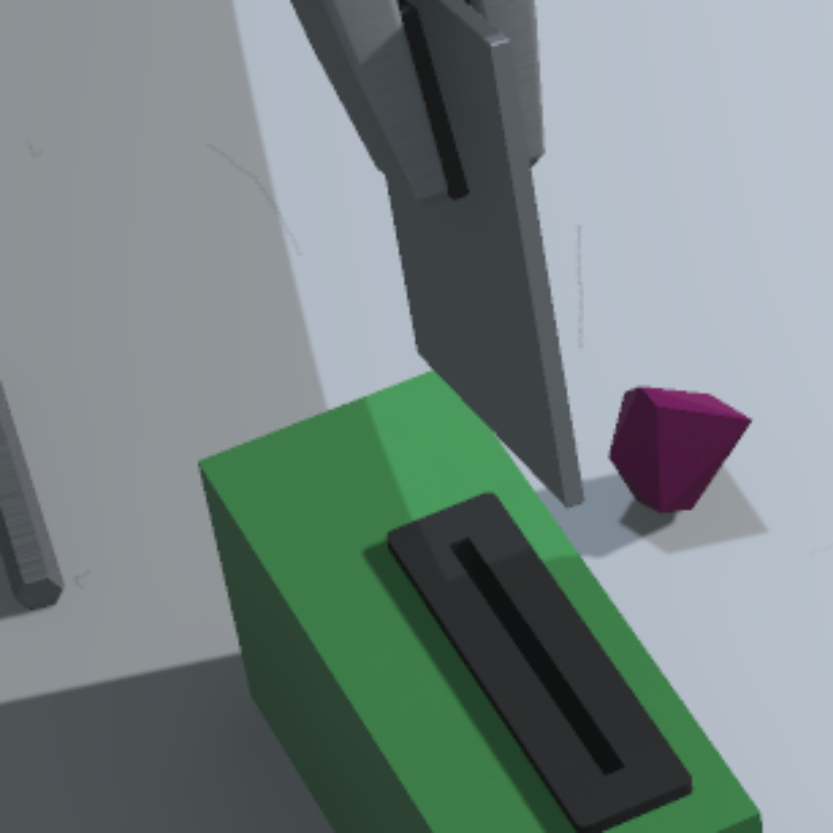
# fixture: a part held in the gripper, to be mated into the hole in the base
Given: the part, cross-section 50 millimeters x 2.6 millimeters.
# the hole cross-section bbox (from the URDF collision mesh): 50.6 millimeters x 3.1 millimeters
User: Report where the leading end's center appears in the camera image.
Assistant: (498, 426)

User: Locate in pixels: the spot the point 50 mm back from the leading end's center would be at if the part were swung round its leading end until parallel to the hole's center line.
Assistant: (452, 131)

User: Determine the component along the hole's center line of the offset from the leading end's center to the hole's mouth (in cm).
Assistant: 4.3 cm

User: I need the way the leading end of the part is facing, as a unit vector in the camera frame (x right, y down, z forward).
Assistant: [0.08, 0.83, 0.55]

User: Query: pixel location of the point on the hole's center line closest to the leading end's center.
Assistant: (498, 425)

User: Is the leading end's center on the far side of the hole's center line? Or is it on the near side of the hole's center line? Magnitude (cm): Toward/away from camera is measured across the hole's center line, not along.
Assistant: 0.0 cm

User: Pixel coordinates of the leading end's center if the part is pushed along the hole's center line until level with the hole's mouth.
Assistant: (535, 654)

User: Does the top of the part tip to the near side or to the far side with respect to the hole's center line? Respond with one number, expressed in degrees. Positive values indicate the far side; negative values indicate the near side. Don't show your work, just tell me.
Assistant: 15

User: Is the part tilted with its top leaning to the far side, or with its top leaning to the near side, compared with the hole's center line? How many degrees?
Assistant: far side, 15°

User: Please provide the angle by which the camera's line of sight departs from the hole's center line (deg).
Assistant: 44°

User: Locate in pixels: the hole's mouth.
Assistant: (534, 653)

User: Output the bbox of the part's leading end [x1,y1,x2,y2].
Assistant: [417, 348, 585, 509]

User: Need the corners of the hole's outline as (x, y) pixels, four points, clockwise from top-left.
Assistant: (448, 545), (468, 536), (625, 767), (604, 776)
